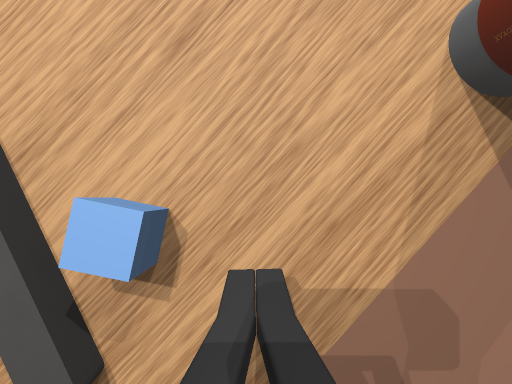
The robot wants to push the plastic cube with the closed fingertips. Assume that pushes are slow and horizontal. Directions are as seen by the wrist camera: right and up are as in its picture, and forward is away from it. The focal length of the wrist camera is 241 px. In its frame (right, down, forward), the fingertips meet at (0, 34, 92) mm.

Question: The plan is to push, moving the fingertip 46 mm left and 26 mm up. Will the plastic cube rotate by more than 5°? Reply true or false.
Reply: true

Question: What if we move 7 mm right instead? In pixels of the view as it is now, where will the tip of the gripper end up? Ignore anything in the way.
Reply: (273, 280)

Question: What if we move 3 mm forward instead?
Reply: (255, 277)
